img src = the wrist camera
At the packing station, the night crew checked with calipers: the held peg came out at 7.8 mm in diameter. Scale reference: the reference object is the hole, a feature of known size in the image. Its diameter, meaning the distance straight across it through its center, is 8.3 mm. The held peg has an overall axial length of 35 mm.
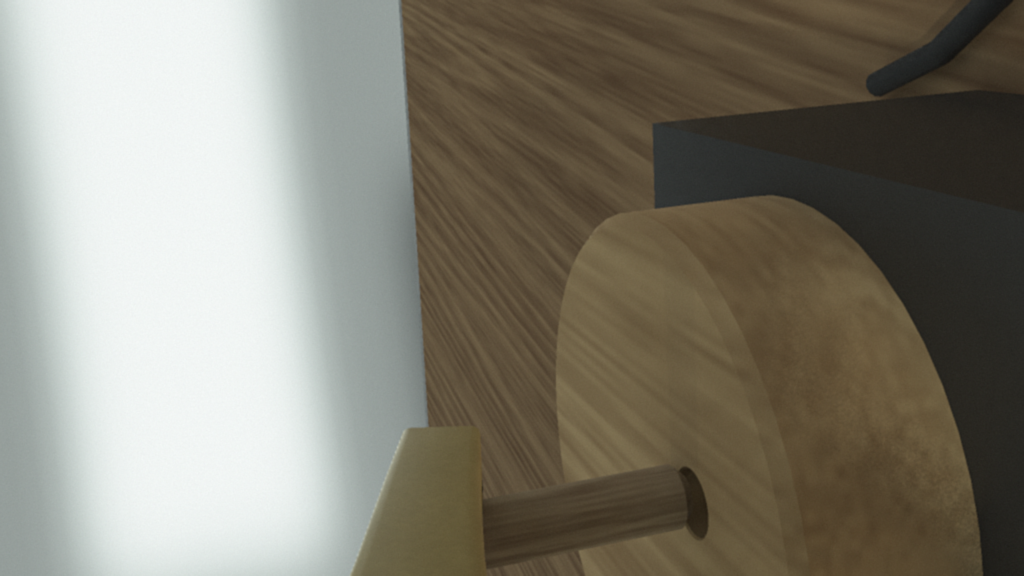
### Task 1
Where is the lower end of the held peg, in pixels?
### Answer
(683, 494)
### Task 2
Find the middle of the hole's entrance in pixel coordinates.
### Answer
(691, 503)
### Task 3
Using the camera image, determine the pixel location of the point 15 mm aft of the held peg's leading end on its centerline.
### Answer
(566, 517)
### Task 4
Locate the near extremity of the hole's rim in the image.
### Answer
(705, 500)
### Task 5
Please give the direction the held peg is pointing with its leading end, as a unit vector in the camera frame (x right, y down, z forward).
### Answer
[0.96, -0.13, 0.26]
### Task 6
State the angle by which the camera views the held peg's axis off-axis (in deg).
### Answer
68°
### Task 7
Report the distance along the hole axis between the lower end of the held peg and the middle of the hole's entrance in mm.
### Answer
0 mm
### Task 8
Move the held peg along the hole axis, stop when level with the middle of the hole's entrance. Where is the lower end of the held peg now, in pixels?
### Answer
(685, 494)
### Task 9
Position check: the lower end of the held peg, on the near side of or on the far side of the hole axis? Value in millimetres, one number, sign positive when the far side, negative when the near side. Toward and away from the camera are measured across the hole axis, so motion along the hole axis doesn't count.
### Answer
1
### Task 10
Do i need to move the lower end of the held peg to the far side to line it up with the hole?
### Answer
no
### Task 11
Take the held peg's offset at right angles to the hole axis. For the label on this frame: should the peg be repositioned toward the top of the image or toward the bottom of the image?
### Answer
Bottom
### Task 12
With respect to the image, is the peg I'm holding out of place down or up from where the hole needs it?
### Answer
up
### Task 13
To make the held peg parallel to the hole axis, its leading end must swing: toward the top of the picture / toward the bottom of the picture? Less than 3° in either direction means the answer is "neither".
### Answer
neither
